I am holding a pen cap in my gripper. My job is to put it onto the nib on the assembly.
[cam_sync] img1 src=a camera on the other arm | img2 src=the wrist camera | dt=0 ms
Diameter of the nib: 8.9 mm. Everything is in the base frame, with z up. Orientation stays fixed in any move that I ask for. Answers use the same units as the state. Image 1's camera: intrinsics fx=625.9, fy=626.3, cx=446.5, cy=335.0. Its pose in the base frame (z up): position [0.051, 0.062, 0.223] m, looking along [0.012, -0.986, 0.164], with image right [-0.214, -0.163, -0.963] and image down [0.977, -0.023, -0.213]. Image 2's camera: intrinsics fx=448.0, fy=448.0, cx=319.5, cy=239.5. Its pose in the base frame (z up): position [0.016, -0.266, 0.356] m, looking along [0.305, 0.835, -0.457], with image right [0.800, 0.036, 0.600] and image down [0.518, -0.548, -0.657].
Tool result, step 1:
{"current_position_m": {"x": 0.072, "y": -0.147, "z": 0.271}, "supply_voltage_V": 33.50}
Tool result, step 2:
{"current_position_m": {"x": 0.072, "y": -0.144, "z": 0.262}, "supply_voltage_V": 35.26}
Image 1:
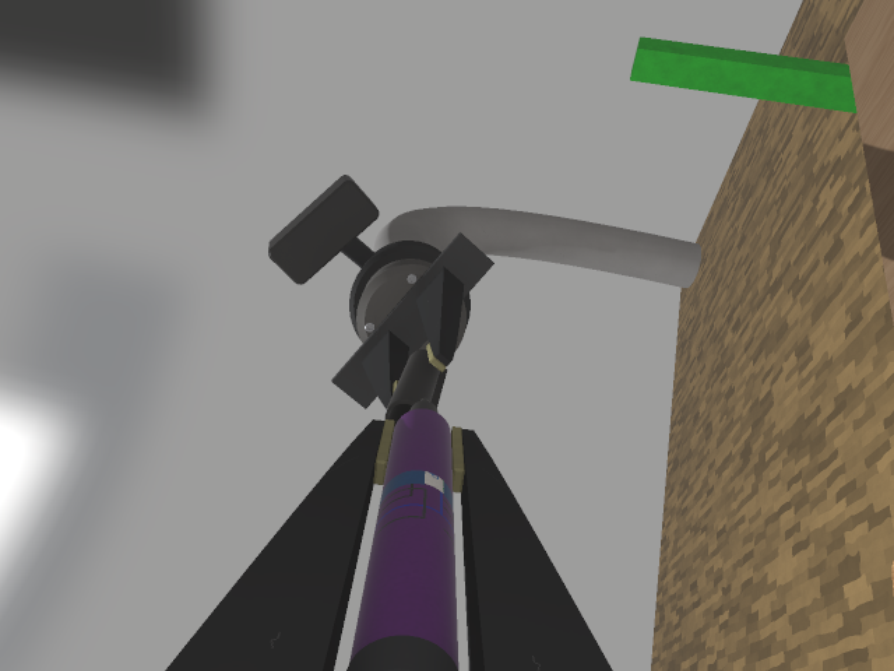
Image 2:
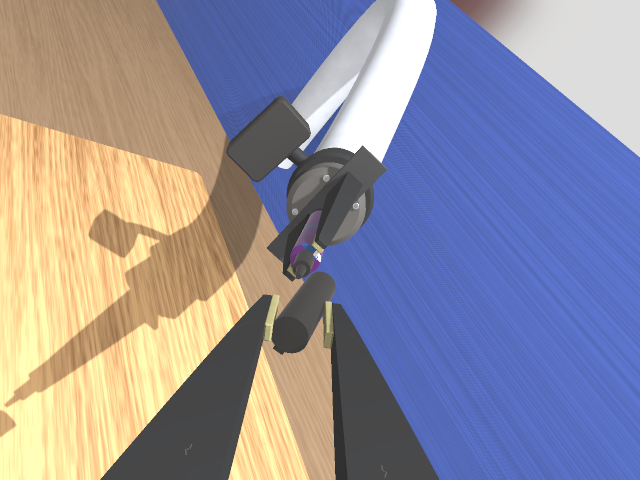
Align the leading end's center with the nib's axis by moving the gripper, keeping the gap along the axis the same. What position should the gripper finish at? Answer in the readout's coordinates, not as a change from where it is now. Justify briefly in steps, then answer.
Now at {"x": 0.072, "y": -0.144, "z": 0.262}
Move by {"x": -0.009, "y": 0.001, "z": -0.005}
x: 0.072 - 0.009 = 0.063
y: -0.144 + 0.001 = -0.143
z: 0.262 - 0.005 = 0.257
Answer: {"x": 0.063, "y": -0.143, "z": 0.257}

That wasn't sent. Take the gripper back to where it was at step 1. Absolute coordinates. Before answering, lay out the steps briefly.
Now at {"x": 0.072, "y": -0.144, "z": 0.262}
Move by {"x": 0.000, "y": -0.003, "z": 0.009}
x: 0.072 + 0.000 = 0.072
y: -0.144 - 0.003 = -0.147
z: 0.262 + 0.009 = 0.271
Answer: {"x": 0.072, "y": -0.147, "z": 0.271}

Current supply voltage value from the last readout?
35.26 V

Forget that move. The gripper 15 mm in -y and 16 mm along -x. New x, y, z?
{"x": 0.056, "y": -0.159, "z": 0.262}
